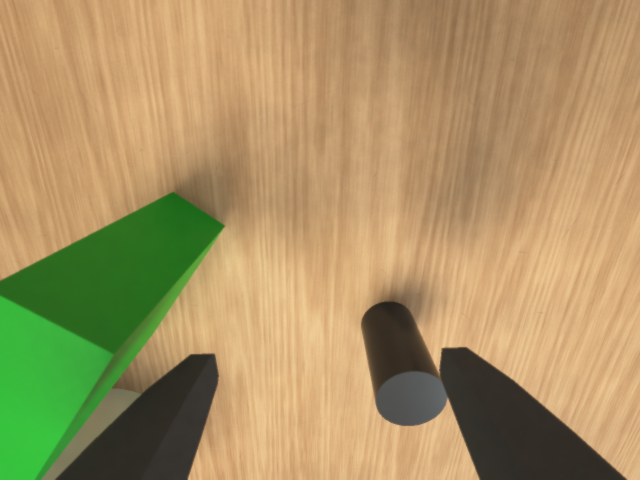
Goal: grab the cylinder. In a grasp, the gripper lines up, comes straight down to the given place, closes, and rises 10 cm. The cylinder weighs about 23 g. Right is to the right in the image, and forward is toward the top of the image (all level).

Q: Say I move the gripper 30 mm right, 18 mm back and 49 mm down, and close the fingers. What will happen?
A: It's held firmly, and lifts cleanly.

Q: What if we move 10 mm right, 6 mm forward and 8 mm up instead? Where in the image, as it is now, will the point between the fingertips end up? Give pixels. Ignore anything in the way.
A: [364, 364]

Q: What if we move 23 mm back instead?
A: [327, 417]

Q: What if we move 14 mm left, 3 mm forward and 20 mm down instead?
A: [289, 317]

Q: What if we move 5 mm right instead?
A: [343, 362]
